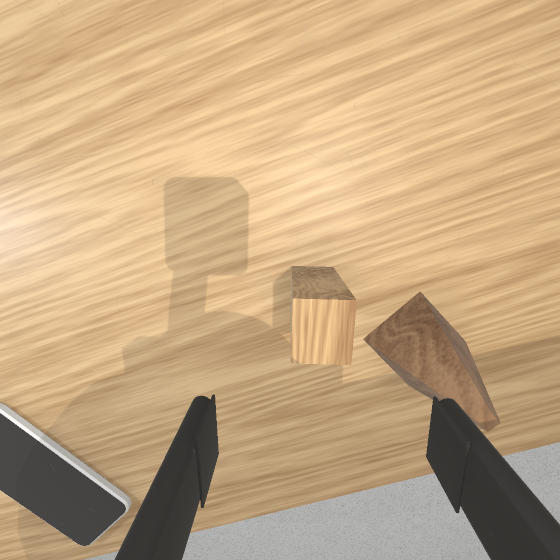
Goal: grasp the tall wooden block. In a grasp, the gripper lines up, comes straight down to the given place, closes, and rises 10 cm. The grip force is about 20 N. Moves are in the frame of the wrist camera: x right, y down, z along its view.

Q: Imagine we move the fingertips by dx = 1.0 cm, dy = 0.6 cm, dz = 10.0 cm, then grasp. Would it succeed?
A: No

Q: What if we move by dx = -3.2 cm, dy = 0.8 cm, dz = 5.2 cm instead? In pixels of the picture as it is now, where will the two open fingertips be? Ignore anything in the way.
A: (174, 392) and (312, 393)

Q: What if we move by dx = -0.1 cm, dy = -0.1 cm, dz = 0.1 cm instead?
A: (214, 419) and (424, 422)
